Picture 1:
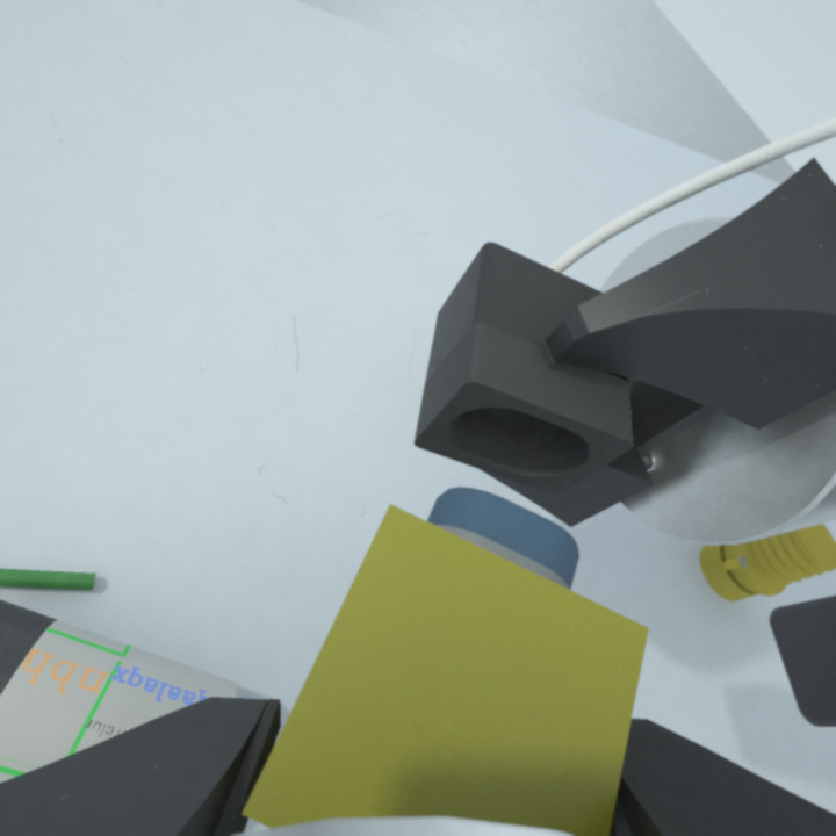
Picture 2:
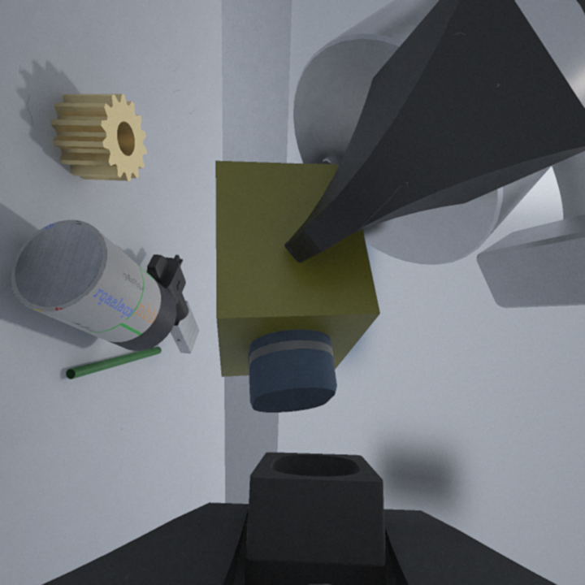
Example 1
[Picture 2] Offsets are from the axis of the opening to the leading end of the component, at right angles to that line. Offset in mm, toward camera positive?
1.7 mm
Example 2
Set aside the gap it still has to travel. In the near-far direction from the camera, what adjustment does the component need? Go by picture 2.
Move it farther from the camera.
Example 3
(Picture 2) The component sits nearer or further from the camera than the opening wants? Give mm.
Nearer, 1.7 mm.
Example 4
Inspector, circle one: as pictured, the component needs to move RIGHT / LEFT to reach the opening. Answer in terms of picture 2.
Right
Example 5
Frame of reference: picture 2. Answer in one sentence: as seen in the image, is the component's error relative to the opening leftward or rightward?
Its error is leftward.
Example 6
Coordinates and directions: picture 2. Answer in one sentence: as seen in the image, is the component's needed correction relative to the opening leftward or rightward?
Its needed correction is rightward.
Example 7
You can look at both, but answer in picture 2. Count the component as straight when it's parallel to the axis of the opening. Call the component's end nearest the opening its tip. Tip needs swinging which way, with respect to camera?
Away from the camera.
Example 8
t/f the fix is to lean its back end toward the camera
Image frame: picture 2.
true
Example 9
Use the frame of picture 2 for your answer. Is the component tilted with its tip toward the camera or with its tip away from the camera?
It's tilted 12° with its tip toward the camera.
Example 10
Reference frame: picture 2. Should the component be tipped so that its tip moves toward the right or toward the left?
Its tip should move toward the left.
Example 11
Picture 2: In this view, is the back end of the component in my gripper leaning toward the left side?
Yes
